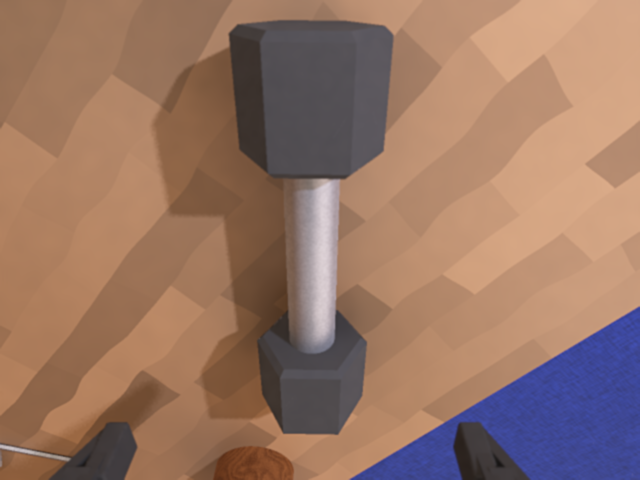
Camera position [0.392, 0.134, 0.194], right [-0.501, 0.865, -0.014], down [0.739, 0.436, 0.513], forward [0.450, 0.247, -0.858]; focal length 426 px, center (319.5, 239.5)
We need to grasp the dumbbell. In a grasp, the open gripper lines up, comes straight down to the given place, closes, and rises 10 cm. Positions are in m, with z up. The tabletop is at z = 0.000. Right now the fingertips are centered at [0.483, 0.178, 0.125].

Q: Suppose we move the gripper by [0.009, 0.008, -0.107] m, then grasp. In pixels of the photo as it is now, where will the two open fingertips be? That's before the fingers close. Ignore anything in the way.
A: [229, 252] and [400, 251]

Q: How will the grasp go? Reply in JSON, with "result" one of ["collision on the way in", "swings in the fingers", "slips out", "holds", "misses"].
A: {"result": "holds"}

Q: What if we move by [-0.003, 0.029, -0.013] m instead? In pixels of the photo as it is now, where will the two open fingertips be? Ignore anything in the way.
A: [246, 419] and [526, 418]

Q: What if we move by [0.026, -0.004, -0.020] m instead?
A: [122, 419] and [378, 419]

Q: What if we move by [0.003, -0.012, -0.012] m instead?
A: [106, 386] and [403, 385]

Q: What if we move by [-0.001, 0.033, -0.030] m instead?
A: [261, 384] and [508, 384]

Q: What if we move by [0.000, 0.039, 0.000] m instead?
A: [266, 478] and [563, 478]
